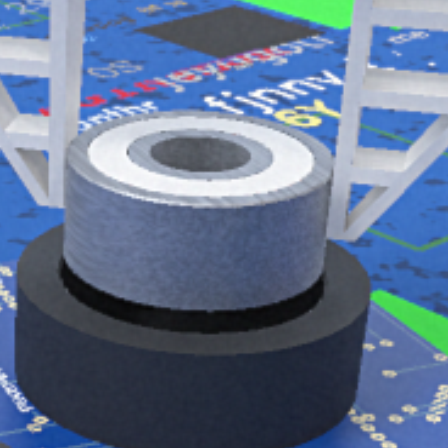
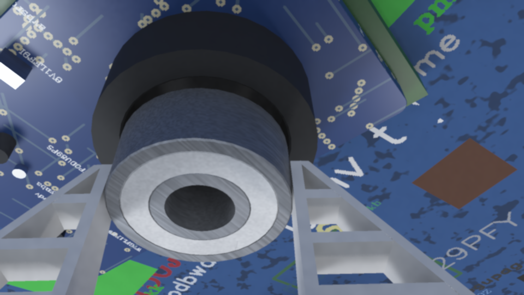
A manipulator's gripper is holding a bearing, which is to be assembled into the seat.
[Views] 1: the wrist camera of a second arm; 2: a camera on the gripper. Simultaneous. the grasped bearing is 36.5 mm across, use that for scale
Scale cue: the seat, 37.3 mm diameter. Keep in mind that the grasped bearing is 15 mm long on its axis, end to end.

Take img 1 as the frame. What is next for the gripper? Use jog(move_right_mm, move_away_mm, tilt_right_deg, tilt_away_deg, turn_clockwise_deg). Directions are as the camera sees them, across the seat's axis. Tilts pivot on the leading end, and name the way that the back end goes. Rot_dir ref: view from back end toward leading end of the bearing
jog(0.1, -0.1, 0, 0, 0)
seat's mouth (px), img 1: (191, 272)
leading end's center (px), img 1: (192, 253)
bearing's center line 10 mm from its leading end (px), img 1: (197, 188)
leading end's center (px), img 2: (205, 156)
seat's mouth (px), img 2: (206, 147)
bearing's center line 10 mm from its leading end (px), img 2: (201, 190)
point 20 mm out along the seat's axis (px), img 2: (200, 217)
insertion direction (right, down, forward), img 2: [-0.02, -0.67, 0.74]
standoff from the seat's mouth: 3.0 mm
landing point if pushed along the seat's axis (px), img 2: (205, 147)
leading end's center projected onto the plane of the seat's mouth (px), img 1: (190, 272)

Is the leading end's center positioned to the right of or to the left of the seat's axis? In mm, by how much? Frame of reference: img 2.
0.1 mm left
